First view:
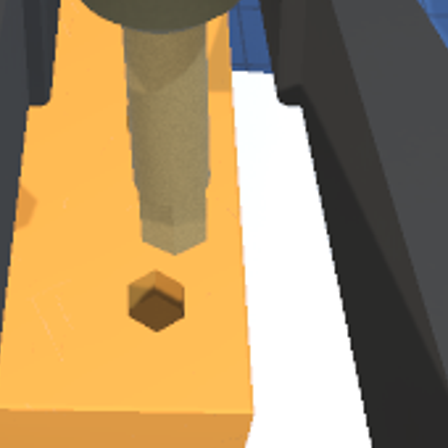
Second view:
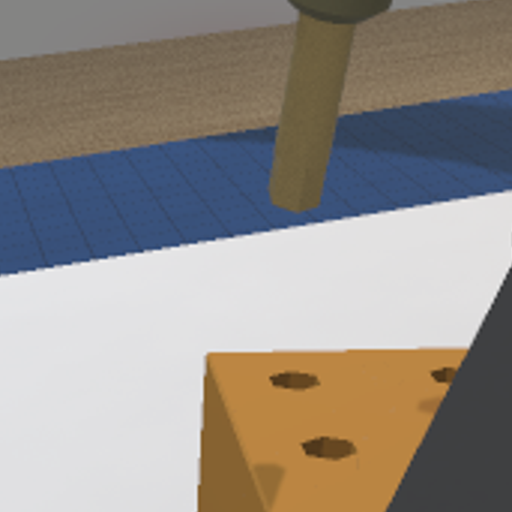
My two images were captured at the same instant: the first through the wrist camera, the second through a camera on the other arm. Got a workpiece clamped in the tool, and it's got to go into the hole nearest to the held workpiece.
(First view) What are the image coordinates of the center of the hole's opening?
(156, 300)

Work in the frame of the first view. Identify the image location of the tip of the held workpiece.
(174, 229)

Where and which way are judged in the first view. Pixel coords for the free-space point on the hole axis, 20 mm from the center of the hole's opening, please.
(156, 252)

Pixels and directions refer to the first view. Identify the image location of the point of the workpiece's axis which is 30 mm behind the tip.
(165, 57)

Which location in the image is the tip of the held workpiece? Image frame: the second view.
(293, 200)

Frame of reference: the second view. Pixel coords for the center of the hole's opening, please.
(295, 380)

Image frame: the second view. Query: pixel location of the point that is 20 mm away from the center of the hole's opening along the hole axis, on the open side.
(302, 277)

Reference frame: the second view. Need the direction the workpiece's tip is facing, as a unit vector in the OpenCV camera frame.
[-0.28, 0.83, 0.49]

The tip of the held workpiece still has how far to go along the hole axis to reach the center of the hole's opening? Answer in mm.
33.9 mm

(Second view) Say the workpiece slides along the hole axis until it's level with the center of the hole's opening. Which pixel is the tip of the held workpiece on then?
(281, 376)

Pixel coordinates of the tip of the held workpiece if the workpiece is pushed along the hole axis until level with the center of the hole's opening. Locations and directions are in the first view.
(170, 315)

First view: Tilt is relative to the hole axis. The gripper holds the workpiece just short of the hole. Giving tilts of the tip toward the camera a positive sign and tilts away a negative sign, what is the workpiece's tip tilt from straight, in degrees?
+18°

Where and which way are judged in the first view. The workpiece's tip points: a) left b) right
b

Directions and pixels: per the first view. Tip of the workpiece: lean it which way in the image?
Left

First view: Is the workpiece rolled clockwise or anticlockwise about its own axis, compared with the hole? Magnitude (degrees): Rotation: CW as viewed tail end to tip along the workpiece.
0 degrees

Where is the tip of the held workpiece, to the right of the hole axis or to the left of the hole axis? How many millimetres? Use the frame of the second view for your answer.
Left, 2.6 mm
